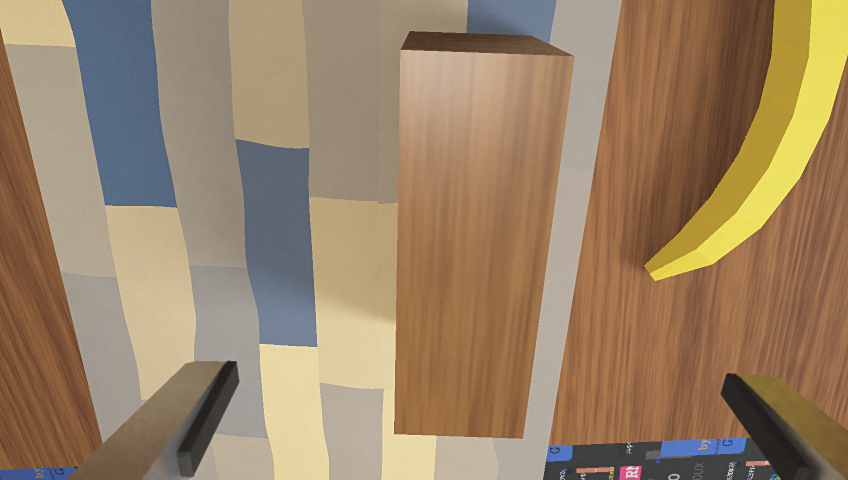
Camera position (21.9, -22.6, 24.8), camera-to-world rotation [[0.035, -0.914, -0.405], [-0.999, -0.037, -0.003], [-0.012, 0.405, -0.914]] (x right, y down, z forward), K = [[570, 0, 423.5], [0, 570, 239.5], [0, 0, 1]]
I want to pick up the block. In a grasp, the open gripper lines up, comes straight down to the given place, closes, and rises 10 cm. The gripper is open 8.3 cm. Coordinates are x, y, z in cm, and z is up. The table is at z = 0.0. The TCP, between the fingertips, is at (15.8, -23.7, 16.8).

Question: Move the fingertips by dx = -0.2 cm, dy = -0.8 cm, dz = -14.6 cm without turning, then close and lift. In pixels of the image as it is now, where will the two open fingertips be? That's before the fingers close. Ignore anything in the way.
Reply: (370, 155) and (573, 160)

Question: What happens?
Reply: It's held firmly, and lifts cleanly.
